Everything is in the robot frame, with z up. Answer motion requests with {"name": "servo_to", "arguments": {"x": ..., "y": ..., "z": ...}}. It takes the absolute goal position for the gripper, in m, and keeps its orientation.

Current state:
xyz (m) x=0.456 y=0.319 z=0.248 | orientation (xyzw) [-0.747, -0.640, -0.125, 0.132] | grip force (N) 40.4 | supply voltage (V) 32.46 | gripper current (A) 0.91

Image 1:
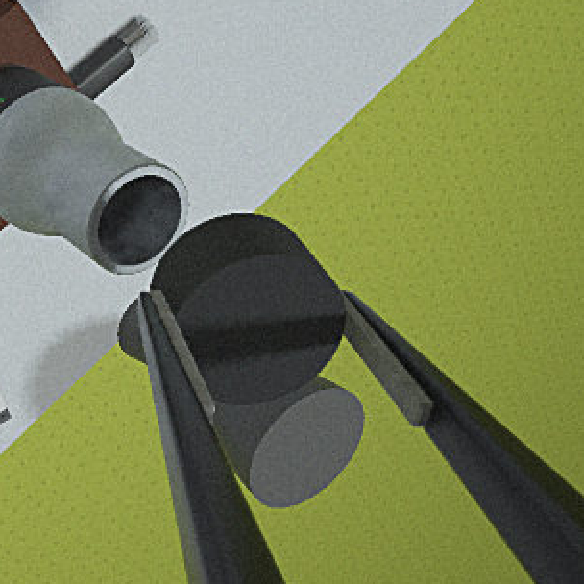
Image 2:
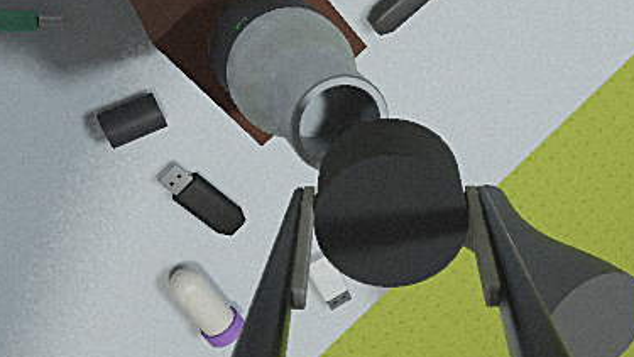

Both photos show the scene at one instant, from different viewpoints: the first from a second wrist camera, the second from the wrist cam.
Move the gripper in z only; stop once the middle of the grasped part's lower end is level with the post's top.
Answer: {"name": "servo_to", "arguments": {"x": 0.456, "y": 0.319, "z": 0.217}}
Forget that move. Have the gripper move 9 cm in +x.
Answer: {"name": "servo_to", "arguments": {"x": 0.546, "y": 0.319, "z": 0.248}}
